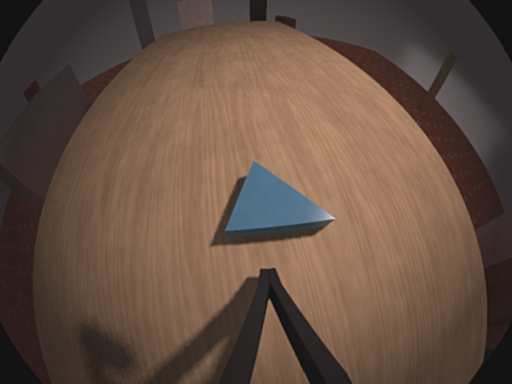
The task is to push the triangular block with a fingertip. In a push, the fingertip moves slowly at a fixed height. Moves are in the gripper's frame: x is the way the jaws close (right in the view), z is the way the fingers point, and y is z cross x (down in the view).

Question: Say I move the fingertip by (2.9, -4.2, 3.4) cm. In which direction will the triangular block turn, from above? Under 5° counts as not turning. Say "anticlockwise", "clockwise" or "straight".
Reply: anticlockwise

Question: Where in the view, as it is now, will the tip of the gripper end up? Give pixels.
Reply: (298, 210)
